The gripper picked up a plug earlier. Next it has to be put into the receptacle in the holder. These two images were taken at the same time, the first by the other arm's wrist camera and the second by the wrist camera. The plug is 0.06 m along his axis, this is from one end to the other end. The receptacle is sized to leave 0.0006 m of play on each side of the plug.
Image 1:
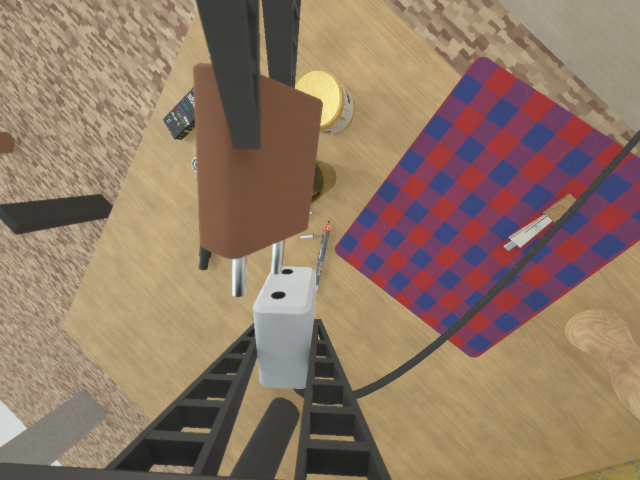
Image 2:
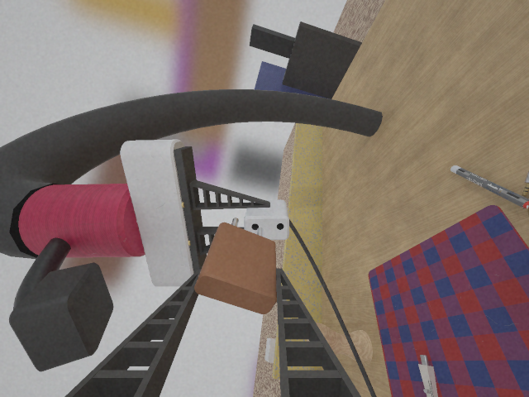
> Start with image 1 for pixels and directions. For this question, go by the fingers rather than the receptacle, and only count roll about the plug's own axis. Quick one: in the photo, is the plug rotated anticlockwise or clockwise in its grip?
It's rotated clockwise in its grip.
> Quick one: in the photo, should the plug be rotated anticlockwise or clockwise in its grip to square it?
It should be rotated anticlockwise in its grip.
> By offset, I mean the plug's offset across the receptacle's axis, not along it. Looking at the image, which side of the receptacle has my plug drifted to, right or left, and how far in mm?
Left, 8.8 mm
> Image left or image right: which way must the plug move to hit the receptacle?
Image right
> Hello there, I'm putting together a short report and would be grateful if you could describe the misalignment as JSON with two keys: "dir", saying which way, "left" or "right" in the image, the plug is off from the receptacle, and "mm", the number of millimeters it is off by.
{"dir": "left", "mm": 8.8}
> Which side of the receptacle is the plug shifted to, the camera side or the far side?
The camera side, 11.9 mm.
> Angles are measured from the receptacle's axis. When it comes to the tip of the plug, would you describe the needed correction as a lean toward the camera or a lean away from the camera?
Toward
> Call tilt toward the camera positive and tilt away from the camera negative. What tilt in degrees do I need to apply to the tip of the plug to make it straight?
+2°
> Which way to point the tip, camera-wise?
Toward the camera.
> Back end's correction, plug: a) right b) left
b
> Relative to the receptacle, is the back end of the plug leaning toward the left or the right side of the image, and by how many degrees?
Toward the right side, 7 degrees
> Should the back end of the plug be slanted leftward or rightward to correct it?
It should be slanted leftward.
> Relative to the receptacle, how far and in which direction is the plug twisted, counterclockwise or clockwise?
It's twisted 26° clockwise.
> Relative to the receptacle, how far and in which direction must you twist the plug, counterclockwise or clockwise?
Twist it 26° counterclockwise.
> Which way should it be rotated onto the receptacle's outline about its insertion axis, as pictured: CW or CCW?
CCW
